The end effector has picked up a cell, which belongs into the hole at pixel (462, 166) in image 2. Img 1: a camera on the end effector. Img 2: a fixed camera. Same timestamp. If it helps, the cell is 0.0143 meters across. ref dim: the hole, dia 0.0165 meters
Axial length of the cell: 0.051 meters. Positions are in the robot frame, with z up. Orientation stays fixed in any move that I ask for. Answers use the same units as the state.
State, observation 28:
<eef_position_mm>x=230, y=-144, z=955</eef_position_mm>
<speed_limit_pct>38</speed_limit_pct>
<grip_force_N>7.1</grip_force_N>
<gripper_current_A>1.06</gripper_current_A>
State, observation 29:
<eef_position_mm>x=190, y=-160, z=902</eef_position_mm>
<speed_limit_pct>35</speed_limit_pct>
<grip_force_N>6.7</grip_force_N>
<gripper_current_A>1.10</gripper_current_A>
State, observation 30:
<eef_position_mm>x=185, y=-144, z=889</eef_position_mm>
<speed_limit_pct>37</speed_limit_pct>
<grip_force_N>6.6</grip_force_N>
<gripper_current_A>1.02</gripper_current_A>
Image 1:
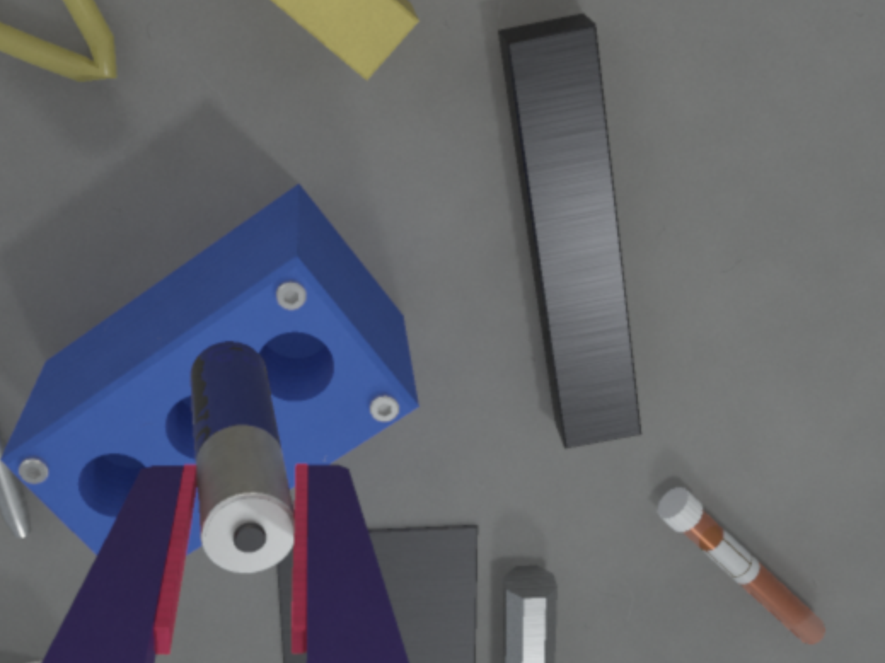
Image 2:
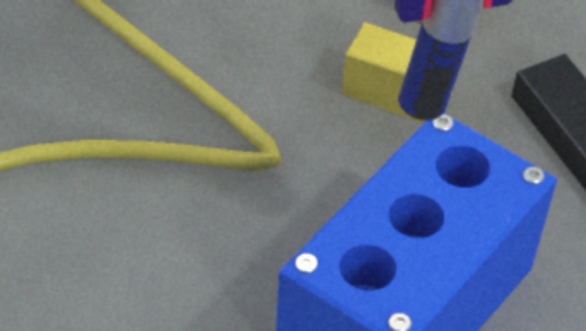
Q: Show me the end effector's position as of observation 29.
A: x=190, y=-160, z=902

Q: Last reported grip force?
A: 6.6 N

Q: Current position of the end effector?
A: x=185, y=-144, z=889
